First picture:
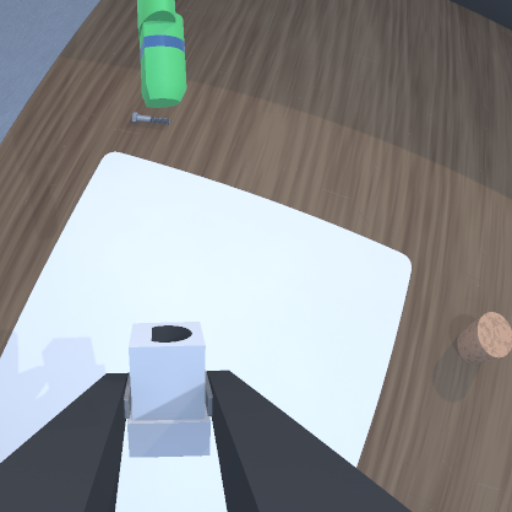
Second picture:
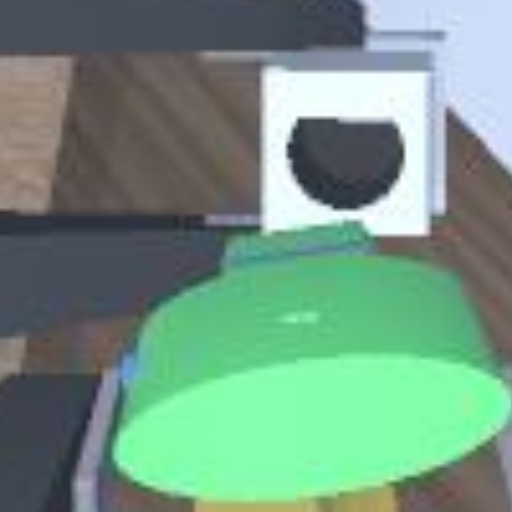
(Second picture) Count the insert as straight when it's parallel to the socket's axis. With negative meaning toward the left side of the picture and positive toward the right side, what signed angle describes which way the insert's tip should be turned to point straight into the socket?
+6°

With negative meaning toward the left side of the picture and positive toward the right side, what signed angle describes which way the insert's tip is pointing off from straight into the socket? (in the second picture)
-6°

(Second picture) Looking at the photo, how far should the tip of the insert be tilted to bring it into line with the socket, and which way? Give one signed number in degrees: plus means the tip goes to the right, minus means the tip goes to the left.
6°

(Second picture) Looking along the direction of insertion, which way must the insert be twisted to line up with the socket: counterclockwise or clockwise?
clockwise

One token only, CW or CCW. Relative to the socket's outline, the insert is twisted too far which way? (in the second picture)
CCW

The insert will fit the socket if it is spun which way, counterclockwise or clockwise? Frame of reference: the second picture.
clockwise
